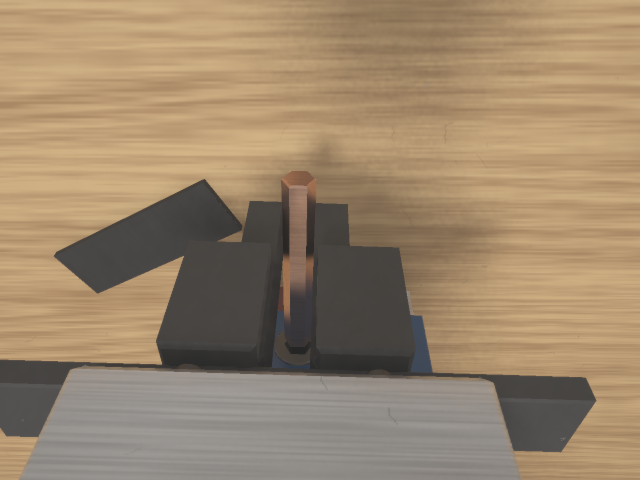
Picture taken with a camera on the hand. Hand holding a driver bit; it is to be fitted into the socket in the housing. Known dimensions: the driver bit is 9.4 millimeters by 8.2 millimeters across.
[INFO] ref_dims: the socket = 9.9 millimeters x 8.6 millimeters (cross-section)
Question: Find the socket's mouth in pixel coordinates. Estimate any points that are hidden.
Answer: (298, 344)

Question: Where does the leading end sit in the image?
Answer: (297, 338)

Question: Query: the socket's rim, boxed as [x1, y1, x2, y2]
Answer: [285, 334, 311, 354]

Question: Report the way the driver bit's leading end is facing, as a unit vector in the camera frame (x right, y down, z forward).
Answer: [-0.03, 0.76, 0.64]

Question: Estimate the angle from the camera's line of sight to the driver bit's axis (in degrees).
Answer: 39.0

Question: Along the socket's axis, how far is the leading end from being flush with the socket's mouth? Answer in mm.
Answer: 3.3 mm

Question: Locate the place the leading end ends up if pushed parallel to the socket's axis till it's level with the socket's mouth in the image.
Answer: (297, 344)

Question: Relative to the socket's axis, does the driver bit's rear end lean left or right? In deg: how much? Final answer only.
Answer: 0.0°

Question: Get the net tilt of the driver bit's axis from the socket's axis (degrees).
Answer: 0.1
